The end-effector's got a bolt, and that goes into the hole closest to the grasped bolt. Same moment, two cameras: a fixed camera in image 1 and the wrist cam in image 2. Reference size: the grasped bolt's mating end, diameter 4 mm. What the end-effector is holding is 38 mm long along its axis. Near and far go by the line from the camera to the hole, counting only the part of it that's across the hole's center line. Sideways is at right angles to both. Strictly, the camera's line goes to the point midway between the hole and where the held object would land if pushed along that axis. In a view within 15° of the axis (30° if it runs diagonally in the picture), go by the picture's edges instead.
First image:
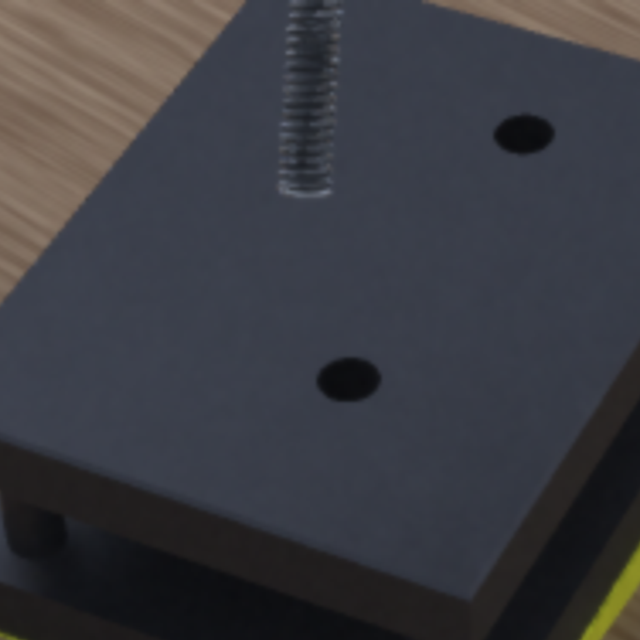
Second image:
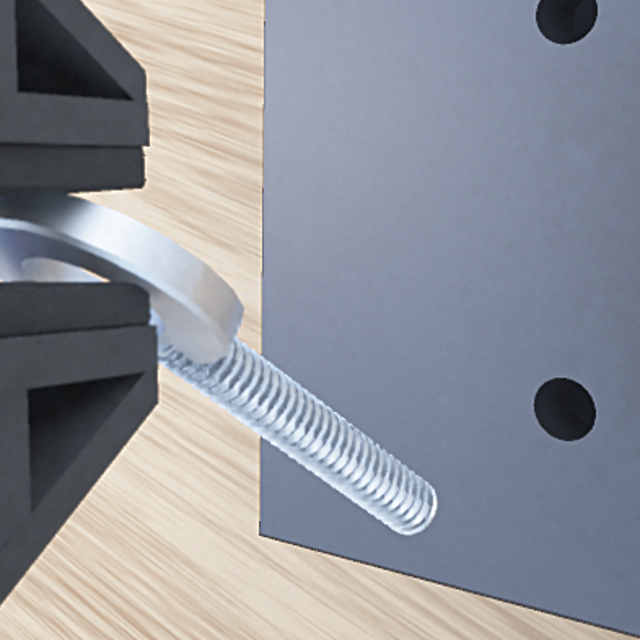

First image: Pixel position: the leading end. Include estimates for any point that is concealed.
(303, 193)
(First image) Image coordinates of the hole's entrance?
(348, 379)
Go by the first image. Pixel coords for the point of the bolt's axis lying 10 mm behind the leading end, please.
(313, 50)
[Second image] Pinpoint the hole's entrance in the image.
(564, 409)
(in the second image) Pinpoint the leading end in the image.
(413, 508)
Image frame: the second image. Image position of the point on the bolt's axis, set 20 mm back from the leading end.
(220, 366)
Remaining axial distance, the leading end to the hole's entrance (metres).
0.0218 m
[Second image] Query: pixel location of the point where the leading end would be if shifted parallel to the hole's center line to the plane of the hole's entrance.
(560, 460)
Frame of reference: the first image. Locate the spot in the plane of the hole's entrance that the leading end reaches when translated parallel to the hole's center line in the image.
(320, 413)
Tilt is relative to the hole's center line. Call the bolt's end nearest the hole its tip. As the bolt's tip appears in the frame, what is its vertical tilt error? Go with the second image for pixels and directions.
Tip tilted down
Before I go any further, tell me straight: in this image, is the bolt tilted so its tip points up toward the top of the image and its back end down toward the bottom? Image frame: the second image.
No
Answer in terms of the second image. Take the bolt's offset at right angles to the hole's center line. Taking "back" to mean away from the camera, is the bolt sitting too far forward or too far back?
too far back
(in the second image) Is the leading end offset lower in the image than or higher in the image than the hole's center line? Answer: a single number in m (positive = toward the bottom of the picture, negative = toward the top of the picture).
0.0036
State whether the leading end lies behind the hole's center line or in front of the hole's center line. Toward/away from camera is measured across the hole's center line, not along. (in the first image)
in front
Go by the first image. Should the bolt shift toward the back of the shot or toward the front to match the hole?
Toward the back
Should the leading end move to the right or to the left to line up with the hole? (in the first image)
right
